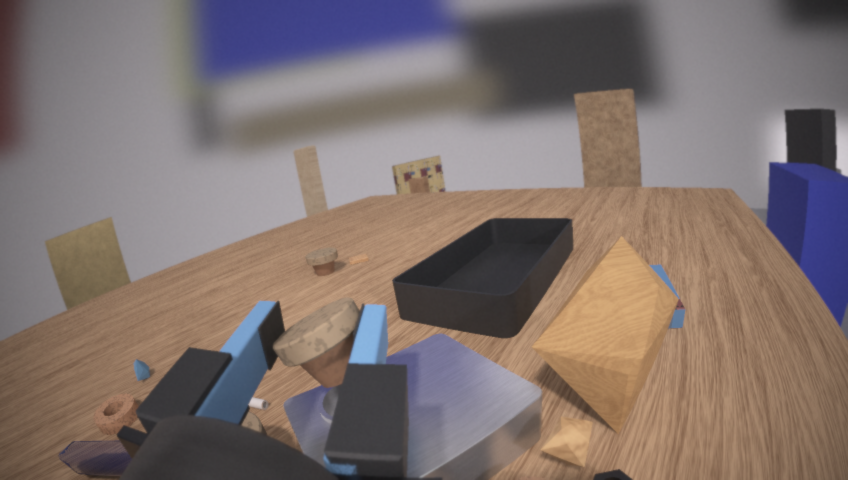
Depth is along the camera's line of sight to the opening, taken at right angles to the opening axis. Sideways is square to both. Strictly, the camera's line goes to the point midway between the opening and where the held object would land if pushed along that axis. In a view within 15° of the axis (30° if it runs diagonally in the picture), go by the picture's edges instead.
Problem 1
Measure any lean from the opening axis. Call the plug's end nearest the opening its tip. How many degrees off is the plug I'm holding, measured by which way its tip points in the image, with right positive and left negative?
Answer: 16°
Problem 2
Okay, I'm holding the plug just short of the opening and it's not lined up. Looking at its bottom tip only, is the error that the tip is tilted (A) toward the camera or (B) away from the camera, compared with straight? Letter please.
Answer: A
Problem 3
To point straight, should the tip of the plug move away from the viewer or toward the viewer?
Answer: away
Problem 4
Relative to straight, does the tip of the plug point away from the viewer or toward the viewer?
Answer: toward
